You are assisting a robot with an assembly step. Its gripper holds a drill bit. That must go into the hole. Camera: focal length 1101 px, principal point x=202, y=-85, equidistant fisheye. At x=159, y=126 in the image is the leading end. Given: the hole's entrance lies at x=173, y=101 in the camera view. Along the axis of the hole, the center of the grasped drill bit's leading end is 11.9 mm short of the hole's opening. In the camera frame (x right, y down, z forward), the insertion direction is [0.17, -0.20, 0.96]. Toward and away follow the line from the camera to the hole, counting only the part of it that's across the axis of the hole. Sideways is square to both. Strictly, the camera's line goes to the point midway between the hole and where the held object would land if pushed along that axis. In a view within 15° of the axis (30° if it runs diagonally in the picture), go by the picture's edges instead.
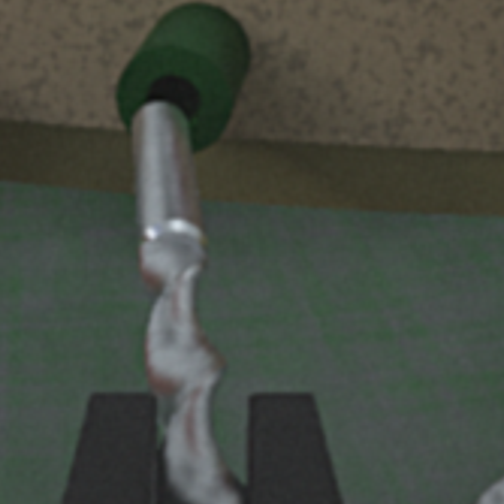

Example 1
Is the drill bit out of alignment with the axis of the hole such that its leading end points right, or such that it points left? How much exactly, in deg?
left, 12°
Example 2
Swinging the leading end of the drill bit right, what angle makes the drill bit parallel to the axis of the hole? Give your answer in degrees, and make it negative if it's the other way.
12
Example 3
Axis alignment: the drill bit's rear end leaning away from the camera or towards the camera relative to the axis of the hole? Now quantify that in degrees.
towards, 7°
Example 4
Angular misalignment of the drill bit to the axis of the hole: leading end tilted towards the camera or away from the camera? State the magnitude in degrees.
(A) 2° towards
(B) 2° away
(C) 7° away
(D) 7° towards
C
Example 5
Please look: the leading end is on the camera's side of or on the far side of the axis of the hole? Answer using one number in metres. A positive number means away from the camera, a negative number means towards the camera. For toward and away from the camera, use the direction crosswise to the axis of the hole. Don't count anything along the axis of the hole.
0.000
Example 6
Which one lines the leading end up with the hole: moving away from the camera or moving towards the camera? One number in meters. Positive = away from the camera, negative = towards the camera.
0.000
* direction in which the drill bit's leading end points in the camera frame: [-0.08, -0.20, 0.98]
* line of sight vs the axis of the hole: 24°
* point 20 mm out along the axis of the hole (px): x=149, y=146
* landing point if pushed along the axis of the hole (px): x=173, y=100
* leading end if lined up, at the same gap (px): x=159, y=127
